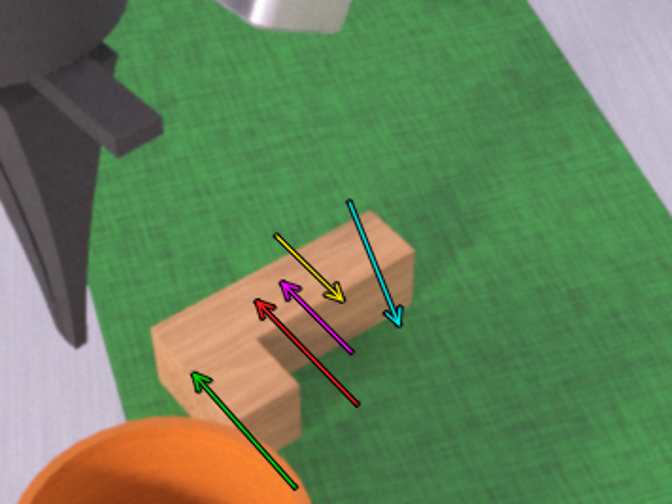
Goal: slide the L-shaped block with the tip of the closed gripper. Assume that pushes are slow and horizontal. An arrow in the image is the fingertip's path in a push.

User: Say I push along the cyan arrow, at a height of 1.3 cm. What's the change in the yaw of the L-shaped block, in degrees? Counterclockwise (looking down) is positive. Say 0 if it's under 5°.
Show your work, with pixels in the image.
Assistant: The push goes from [349, 201] to [398, 324].
In the image, it goes mostly down.
The center of mass is at [278, 333]. Projected to the push's height, it's at [279, 337].
The push's line passes right of the center of mass.
Pushing down, right of the center of mass, turns it clockwise.
Answer: -39
